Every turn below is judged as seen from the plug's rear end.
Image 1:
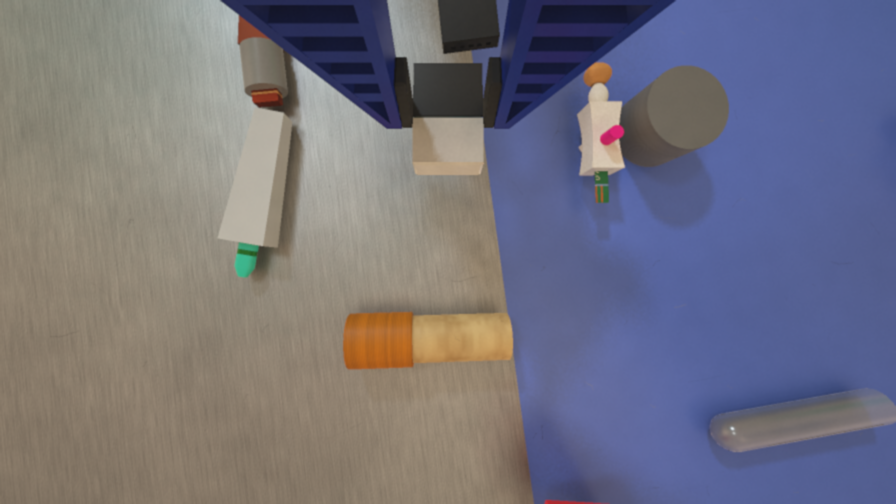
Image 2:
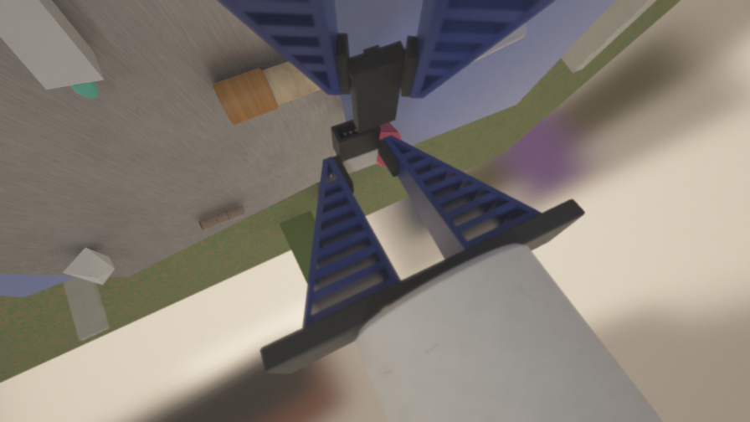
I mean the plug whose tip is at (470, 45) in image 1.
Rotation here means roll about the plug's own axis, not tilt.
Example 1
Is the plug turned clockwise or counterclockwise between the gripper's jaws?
Counterclockwise
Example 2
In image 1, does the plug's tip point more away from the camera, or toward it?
Toward
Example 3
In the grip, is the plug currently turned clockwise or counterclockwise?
Counterclockwise
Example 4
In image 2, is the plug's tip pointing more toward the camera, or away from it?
Away
